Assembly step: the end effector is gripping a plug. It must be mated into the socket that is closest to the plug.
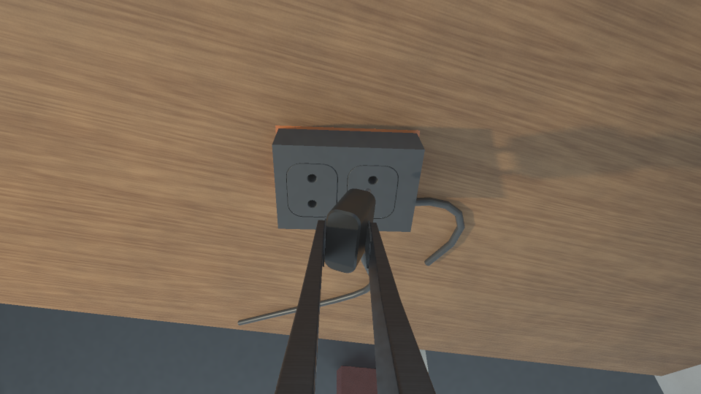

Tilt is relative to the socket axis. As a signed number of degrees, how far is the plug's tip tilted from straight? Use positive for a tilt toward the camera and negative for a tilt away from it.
-11°
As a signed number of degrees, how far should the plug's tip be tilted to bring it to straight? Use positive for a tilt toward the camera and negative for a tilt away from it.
+11°
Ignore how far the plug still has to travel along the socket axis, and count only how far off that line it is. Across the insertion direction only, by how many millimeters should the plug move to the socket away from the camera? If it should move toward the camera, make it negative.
+3 mm
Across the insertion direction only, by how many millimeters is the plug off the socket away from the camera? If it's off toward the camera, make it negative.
-3 mm
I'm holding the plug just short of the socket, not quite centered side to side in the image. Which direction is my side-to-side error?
Leftward.
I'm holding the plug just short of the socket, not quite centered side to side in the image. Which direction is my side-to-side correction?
Rightward.
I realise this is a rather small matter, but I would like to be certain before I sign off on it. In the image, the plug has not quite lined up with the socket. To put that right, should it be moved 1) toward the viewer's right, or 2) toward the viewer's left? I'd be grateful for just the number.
1
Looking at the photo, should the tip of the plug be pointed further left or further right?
It should be pointed further left.
